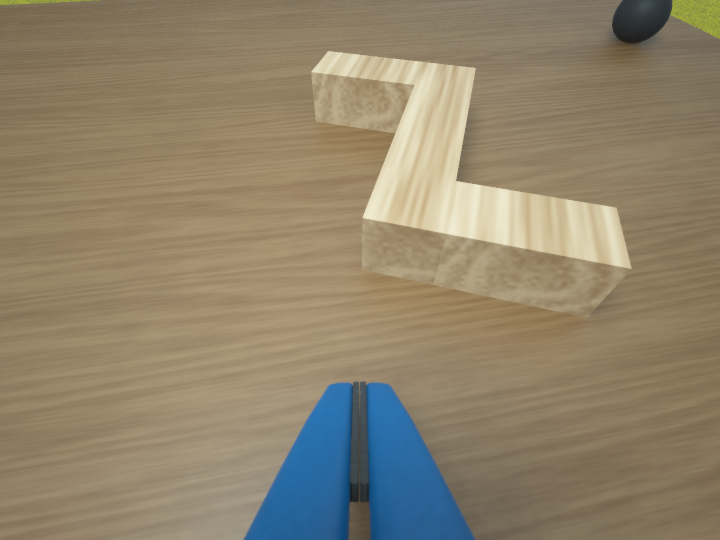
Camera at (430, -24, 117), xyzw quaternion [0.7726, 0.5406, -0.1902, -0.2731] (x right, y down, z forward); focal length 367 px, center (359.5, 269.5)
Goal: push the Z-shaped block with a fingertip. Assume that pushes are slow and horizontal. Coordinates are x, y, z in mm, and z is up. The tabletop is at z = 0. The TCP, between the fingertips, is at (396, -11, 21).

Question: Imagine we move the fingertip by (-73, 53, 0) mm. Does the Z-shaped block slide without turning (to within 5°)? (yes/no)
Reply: yes
